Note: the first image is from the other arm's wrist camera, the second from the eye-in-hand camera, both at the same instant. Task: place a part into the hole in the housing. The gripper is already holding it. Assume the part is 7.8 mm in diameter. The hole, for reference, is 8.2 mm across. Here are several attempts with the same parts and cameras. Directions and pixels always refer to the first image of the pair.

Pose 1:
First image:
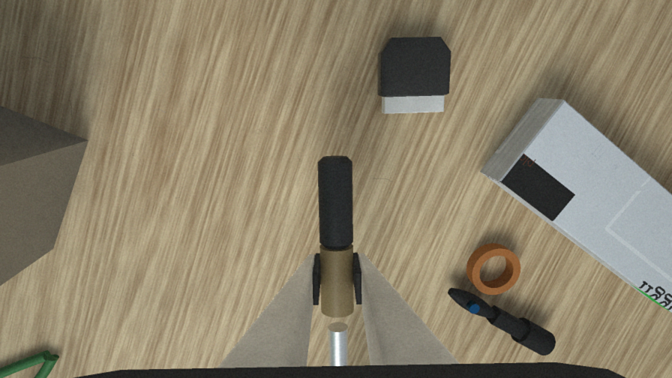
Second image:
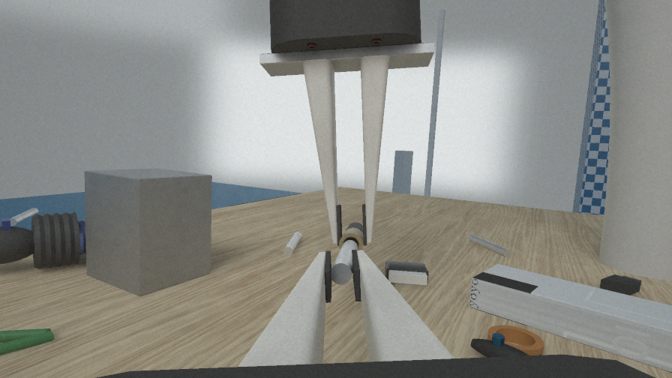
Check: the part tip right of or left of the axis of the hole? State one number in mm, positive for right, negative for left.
0
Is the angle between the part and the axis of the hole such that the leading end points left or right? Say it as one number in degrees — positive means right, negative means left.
0
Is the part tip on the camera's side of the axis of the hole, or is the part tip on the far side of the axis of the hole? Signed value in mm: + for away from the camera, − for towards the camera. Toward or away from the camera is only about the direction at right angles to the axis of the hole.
0
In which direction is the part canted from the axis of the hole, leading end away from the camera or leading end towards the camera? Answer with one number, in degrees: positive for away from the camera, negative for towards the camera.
0
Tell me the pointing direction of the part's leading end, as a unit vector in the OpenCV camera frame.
[-0.02, -0.99, -0.17]

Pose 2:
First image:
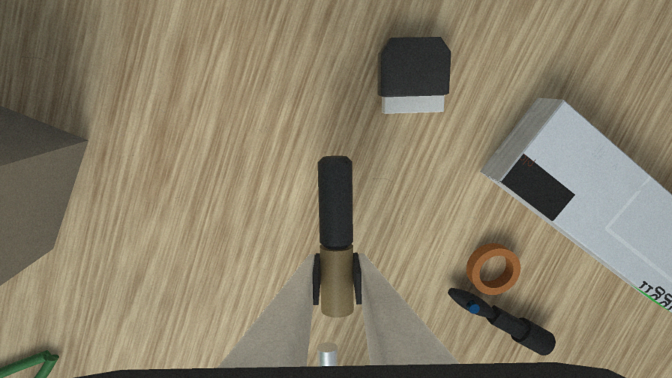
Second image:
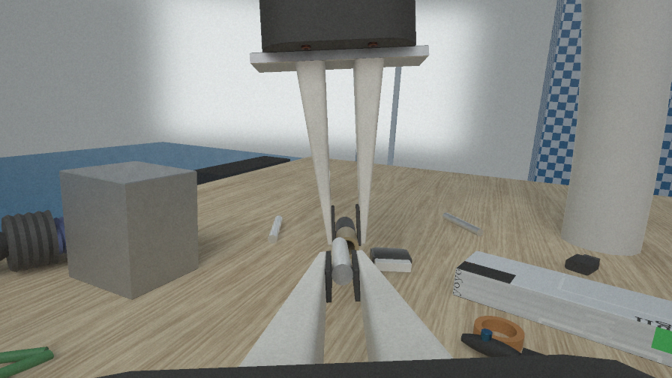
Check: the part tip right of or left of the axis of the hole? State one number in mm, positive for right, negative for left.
-4
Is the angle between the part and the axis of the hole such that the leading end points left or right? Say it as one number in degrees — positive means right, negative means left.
-1
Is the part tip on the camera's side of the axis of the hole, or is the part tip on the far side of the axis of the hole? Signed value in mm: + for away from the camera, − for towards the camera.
-5
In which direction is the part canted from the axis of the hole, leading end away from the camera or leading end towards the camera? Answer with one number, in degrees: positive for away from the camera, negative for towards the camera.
4
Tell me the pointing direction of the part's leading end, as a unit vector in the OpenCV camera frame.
[-0.03, -1.00, -0.09]

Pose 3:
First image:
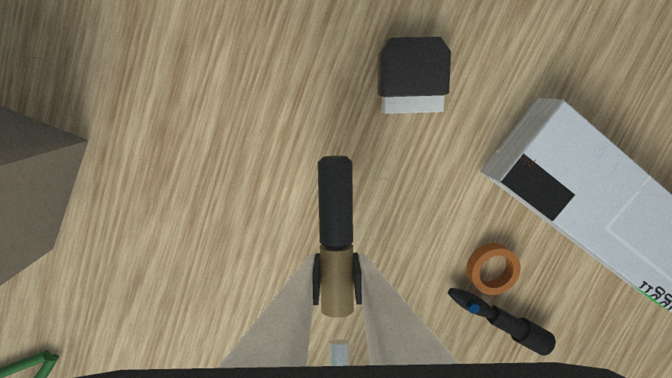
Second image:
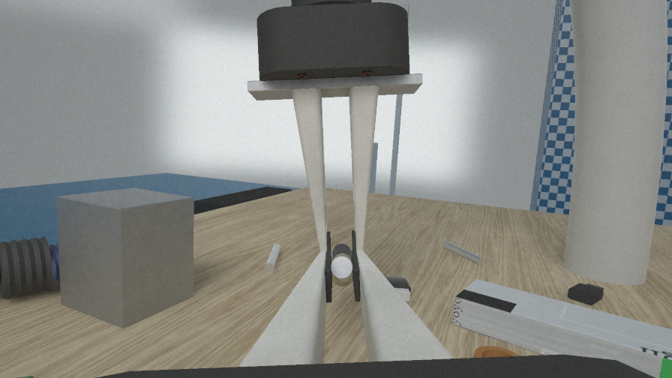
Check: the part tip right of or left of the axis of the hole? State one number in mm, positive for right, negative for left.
0
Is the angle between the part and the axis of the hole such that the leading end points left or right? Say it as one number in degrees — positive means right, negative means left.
1
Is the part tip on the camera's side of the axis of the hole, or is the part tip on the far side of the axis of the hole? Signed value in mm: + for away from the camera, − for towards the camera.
-4
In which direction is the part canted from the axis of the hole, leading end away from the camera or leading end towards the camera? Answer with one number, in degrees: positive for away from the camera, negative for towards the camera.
17
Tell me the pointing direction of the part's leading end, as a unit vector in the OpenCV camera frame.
[0.00, -0.99, 0.12]

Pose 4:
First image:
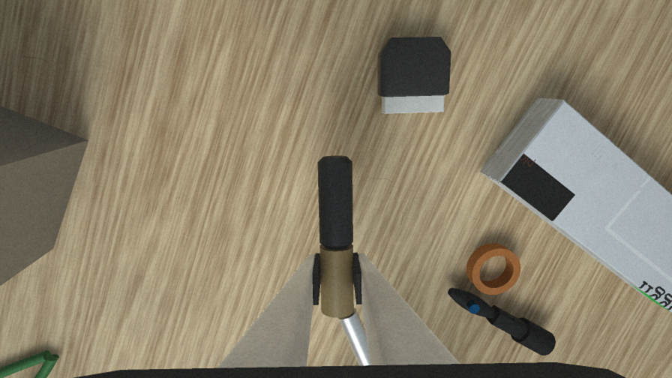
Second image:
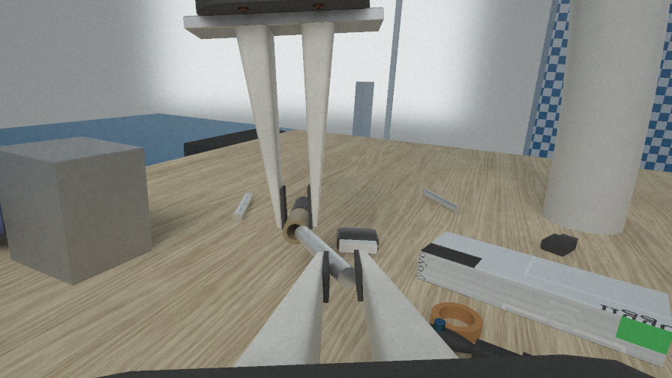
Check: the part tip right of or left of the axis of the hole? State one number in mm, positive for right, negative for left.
4
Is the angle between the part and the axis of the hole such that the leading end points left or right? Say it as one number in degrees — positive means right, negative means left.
-21
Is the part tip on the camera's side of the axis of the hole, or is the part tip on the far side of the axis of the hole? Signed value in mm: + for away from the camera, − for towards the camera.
0
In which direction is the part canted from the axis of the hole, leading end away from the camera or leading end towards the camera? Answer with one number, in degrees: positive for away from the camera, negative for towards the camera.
-1
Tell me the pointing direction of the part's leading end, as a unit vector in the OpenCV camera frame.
[-0.38, -0.91, -0.17]
